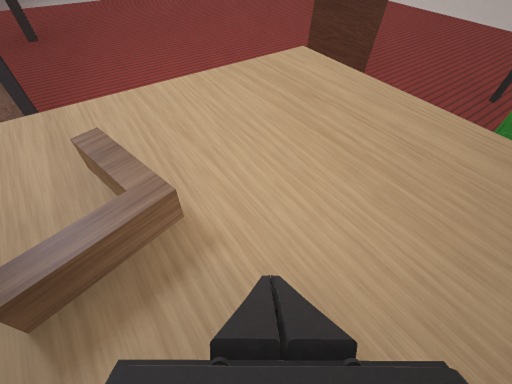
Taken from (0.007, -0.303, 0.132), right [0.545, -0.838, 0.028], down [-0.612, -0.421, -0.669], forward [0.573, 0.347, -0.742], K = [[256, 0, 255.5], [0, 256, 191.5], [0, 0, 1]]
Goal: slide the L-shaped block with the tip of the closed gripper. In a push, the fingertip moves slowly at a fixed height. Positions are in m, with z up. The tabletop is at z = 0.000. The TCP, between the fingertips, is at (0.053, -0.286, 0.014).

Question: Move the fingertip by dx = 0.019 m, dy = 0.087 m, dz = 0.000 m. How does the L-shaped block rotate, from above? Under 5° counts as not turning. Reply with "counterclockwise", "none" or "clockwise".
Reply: counterclockwise
